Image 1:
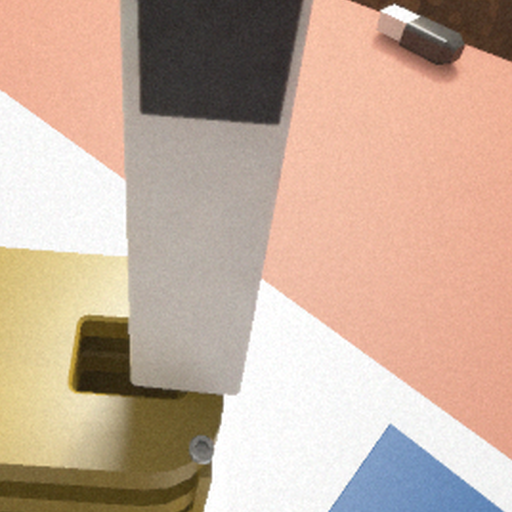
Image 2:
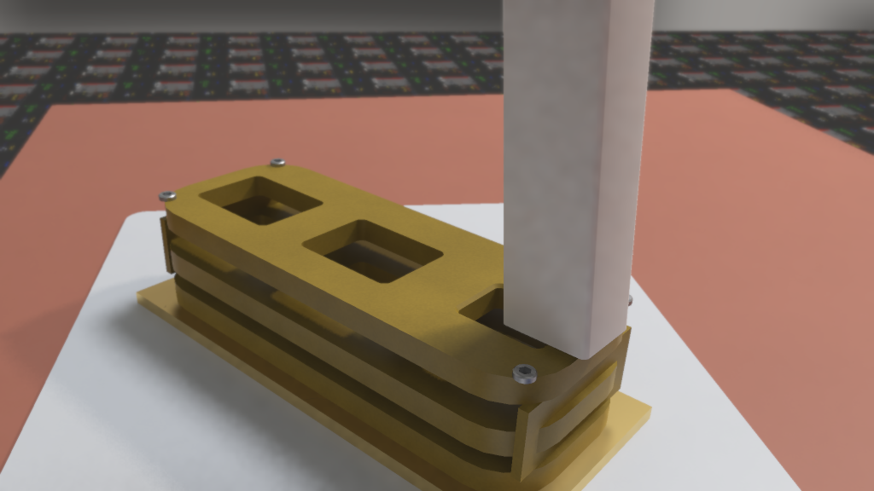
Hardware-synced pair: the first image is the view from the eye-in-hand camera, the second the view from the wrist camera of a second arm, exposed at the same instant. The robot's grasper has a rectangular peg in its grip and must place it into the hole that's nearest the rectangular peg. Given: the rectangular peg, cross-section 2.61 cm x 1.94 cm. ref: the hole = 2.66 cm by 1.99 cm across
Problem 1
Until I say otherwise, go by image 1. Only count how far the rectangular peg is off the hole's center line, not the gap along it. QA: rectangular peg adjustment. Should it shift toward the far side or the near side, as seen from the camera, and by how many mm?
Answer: Near side, 1.4 mm

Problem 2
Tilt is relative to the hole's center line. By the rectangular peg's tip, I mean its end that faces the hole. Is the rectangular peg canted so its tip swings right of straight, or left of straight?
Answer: Right

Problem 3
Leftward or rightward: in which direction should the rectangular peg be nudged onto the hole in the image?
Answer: Leftward

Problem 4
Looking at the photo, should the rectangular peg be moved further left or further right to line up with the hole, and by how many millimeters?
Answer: Further left, 14.0 mm

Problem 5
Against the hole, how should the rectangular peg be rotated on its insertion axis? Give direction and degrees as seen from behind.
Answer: Anticlockwise 4°

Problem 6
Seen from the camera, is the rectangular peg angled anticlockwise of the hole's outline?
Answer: No

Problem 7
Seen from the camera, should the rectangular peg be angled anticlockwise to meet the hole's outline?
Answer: Yes

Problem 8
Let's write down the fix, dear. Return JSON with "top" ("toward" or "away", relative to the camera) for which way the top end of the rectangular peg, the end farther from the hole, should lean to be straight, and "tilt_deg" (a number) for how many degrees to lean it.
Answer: {"top": "away", "tilt_deg": 4}
